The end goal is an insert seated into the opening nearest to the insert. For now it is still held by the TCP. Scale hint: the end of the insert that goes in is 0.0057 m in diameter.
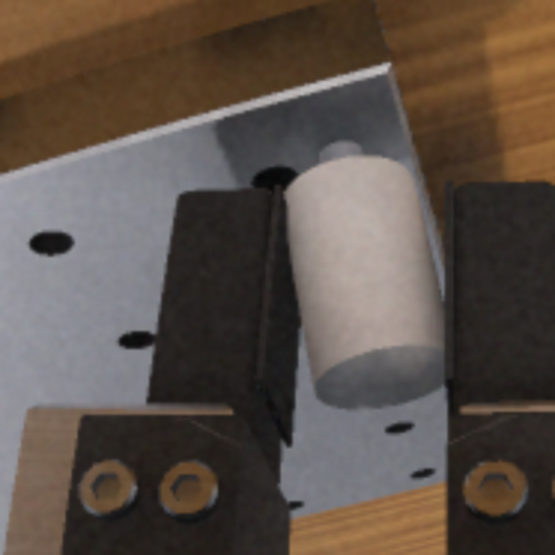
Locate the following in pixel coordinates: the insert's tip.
x=340, y=154
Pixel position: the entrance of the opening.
x=275, y=180
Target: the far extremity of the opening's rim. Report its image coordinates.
x=278, y=193
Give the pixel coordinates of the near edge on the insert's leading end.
x=338, y=141
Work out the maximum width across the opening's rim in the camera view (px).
47 px
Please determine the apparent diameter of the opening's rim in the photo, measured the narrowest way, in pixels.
27 px
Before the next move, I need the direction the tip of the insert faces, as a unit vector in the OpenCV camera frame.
[-0.22, -0.86, 0.47]
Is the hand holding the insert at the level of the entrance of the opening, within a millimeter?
yes
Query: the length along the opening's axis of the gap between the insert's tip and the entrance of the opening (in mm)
0.2 mm
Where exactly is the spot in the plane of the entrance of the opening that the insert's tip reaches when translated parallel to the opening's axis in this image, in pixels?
x=340, y=153
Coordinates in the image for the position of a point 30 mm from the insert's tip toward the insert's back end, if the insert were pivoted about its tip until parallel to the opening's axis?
x=385, y=372
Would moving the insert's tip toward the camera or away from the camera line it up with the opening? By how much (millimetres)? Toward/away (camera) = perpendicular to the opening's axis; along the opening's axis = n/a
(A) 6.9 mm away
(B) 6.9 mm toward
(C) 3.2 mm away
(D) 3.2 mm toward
C
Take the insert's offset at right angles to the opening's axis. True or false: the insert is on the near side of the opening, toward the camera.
True
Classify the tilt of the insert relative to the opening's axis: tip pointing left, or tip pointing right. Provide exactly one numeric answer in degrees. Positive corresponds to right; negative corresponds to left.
0
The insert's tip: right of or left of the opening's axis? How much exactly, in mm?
right, 8.6 mm
